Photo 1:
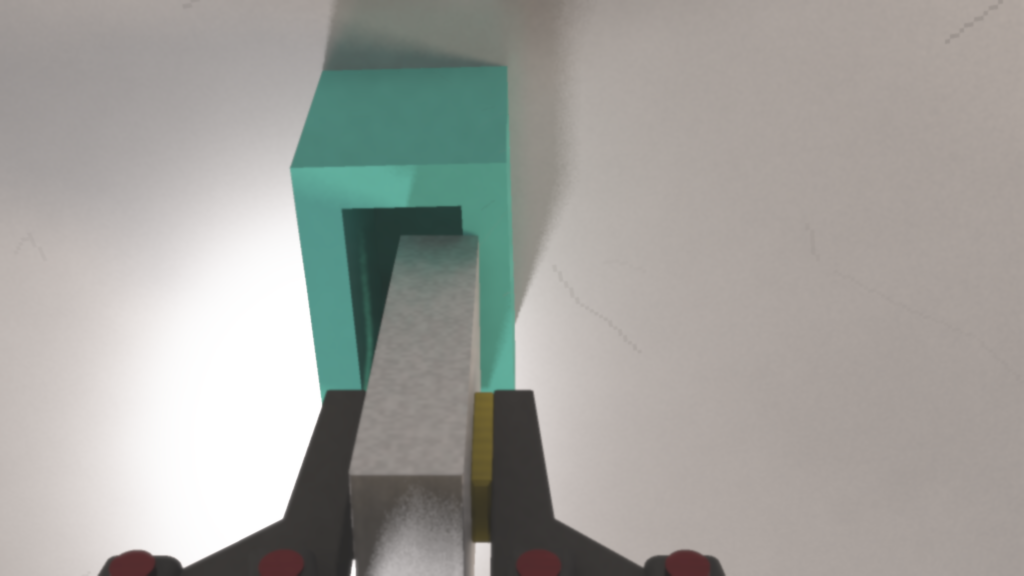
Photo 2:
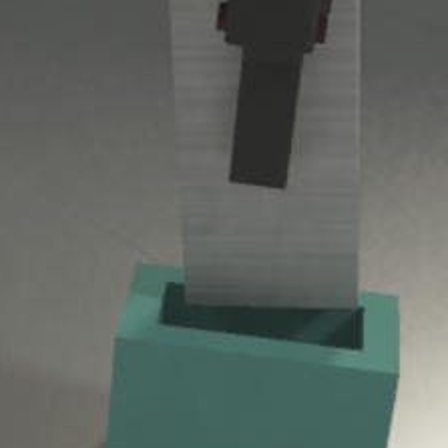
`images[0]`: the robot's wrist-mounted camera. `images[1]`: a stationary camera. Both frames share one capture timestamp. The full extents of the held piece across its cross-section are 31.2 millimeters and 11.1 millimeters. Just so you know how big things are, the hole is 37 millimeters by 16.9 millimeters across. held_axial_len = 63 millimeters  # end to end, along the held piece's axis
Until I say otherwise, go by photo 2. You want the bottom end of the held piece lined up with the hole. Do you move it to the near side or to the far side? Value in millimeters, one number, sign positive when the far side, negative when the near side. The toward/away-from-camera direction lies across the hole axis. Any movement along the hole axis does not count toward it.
-4.7
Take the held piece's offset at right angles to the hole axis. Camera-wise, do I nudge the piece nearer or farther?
nearer
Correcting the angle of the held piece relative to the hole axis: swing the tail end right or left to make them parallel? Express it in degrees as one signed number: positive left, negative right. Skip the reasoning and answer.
-8
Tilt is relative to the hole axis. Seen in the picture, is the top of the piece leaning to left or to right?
left
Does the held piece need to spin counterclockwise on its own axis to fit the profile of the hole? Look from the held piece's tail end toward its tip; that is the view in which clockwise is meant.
Yes
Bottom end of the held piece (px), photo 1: x=442, y=333
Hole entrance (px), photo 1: x=410, y=317
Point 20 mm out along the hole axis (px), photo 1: x=400, y=398
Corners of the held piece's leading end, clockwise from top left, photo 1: x=400, y=235, x=478, y=235, x=480, y=425, x=408, y=425
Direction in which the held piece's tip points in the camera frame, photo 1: [0.00, -0.41, 0.91]
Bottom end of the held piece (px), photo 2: x=273, y=293
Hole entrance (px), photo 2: x=262, y=315
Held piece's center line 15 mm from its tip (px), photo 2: x=271, y=219
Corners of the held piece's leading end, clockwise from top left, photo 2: x=193, y=278, x=360, y=281, x=357, y=309, x=185, y=305
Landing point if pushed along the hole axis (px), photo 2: x=271, y=304
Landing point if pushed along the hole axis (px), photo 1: x=442, y=325
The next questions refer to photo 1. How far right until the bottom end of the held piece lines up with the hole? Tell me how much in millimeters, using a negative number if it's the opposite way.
-4.9
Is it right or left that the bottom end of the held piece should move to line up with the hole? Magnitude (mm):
4.9 mm left
